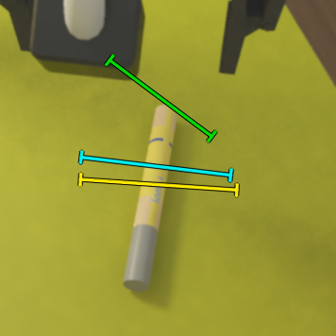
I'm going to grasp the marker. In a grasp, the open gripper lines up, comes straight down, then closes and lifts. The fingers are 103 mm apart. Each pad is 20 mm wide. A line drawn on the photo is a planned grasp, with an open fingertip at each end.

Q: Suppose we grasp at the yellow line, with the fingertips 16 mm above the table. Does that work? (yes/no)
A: no
